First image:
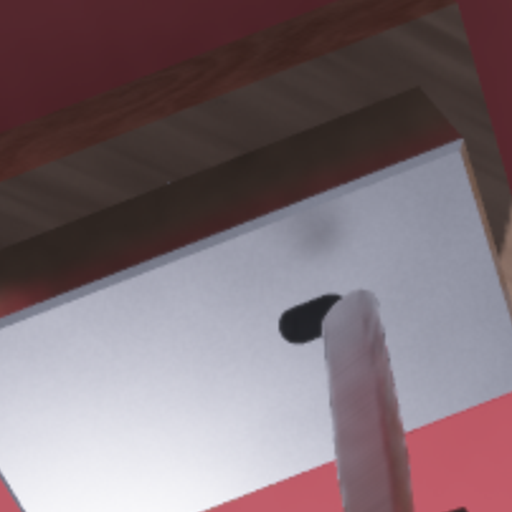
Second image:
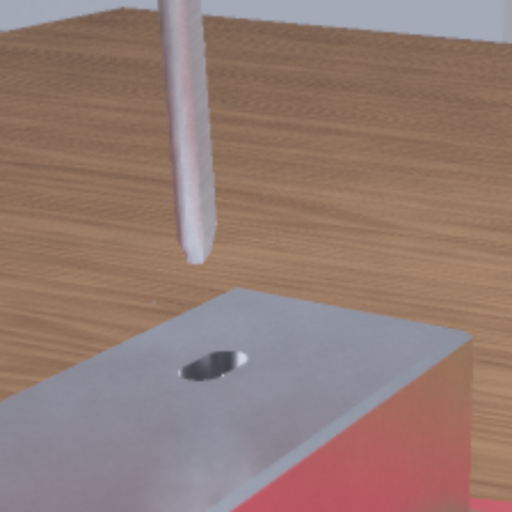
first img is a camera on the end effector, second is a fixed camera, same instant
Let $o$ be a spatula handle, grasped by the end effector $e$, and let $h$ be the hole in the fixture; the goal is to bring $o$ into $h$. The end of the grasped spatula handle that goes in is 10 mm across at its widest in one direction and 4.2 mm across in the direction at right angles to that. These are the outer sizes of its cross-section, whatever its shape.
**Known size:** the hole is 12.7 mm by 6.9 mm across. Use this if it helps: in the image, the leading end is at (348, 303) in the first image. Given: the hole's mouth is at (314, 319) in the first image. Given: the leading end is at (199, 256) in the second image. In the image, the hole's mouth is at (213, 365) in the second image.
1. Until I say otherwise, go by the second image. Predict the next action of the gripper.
Tilt the spatula handle's rear end 5 degrees away from the camera, pivoting on its leading end. Roll it 20 degrees clockwise, as seen from its rear end. Shift the spatula handle 1.5 mm right and 8.9 mm towards the camera. Then guide it straight in.
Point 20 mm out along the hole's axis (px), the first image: (330, 367)
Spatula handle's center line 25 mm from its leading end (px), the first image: (359, 378)
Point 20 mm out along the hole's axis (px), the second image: (208, 238)
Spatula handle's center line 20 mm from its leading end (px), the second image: (189, 131)
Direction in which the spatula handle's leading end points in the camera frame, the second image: [-0.04, 0.91, 0.41]
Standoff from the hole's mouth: 14.5 mm
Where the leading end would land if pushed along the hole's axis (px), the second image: (202, 344)
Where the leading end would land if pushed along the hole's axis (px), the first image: (335, 271)
